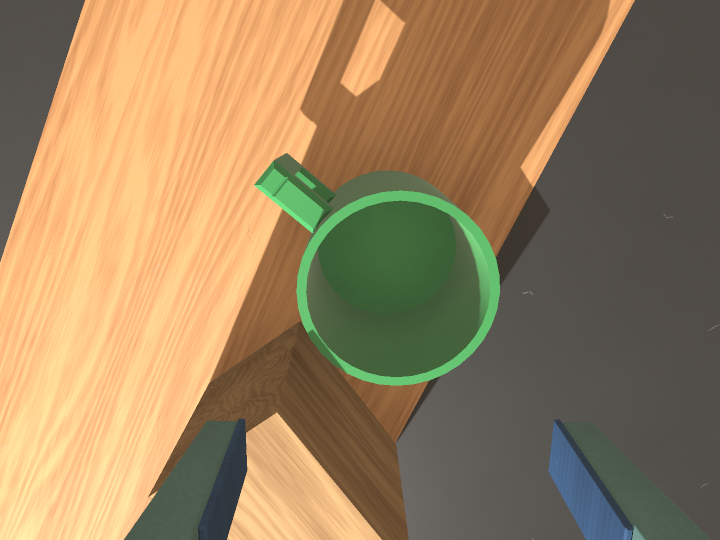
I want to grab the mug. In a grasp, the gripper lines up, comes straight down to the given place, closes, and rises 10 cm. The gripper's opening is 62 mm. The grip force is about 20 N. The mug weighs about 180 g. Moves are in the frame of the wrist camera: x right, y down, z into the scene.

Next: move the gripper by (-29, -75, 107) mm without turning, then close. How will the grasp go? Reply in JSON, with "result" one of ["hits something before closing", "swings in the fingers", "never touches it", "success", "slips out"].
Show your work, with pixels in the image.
Open fingertips: (225, 167) and (386, 168)
Their height above the table: 51 mm
Way in: a finger hits the mug at (390, 192).
Answer: {"result": "hits something before closing"}
